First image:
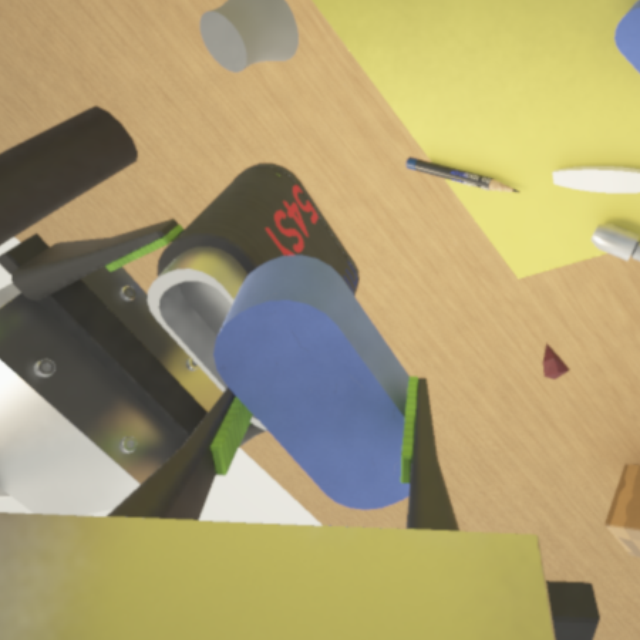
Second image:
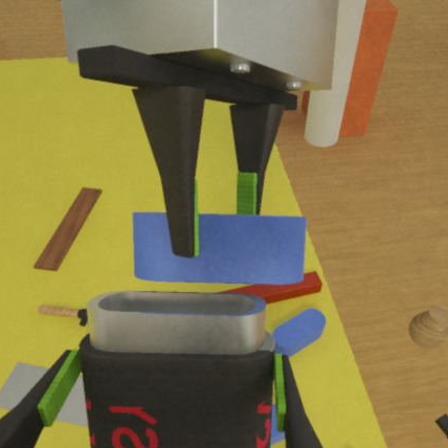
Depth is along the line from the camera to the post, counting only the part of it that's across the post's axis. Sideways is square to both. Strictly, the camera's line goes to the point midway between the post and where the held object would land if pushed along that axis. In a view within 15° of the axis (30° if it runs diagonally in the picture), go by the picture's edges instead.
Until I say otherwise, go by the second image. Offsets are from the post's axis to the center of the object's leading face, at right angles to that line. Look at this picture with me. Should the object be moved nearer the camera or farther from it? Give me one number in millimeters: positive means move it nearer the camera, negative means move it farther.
+21.8 mm
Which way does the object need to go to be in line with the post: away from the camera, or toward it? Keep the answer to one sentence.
It needs to go toward the camera.
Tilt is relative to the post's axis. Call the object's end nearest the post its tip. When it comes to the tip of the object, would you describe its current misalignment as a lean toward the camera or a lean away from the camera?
Toward
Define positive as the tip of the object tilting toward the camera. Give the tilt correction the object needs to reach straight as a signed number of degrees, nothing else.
-7
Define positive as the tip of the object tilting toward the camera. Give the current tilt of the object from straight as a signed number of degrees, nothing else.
7
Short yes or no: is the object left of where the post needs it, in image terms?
No
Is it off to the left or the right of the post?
right
